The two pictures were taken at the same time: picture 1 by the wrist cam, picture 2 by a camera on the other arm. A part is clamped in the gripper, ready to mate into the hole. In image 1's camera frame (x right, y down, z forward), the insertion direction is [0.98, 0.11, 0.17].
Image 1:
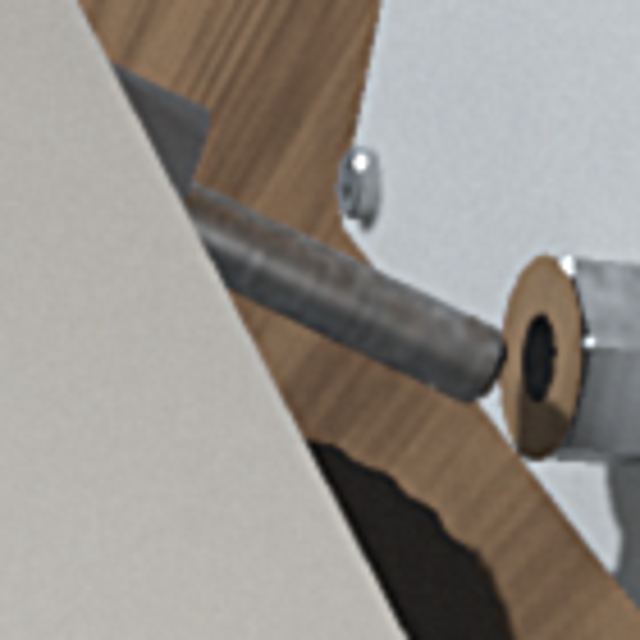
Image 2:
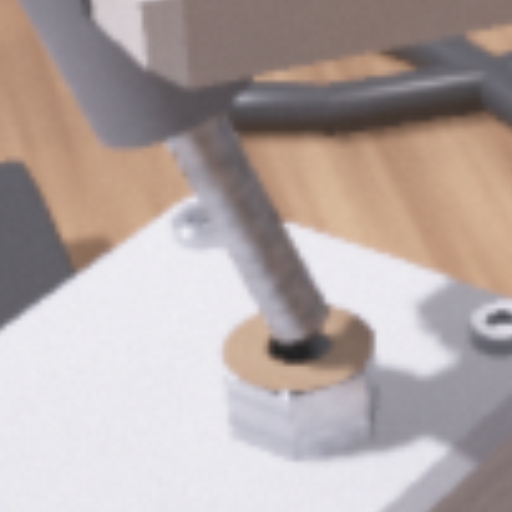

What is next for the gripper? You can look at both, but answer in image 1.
Tilt the part's rear end 20° toward the bottom of the picture and 4° nearer to the camera, pivoting on its tip. Move the part 0.9 mm toward the top of the picture and 0.8 mm nearer to the camera. Then guide it straight in.
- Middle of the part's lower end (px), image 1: (492, 371)
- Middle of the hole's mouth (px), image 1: (539, 357)
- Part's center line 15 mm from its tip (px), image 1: (214, 237)
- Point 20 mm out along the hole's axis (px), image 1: (136, 321)
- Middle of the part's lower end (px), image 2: (305, 328)
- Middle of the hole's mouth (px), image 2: (298, 346)
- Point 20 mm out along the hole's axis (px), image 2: (270, 69)
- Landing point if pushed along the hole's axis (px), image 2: (308, 354)
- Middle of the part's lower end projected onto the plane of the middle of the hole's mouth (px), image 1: (531, 375)
